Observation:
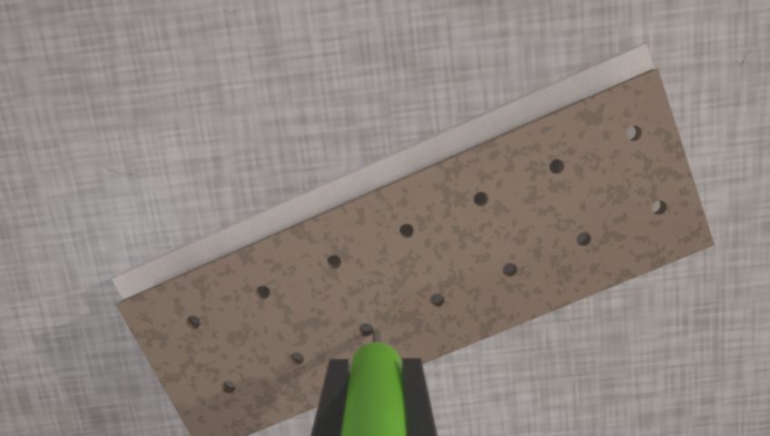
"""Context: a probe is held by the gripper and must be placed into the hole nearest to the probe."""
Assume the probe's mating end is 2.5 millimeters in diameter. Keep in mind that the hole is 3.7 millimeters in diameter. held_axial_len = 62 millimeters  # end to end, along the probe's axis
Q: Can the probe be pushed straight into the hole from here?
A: Not yet. Shift the probe 2.9 mm left. Then slide it straight in.

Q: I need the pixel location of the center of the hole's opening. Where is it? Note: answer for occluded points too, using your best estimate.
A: [366, 329]

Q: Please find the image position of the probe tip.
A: [377, 328]

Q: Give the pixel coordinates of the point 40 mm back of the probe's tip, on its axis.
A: [374, 413]

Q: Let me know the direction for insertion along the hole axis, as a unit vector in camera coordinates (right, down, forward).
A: [-0.01, -0.21, 0.98]

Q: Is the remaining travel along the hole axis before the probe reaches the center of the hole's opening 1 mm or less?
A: Yes

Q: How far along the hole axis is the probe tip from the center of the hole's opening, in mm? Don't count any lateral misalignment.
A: 0.2 mm

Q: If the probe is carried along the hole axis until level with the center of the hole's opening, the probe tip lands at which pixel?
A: [377, 328]
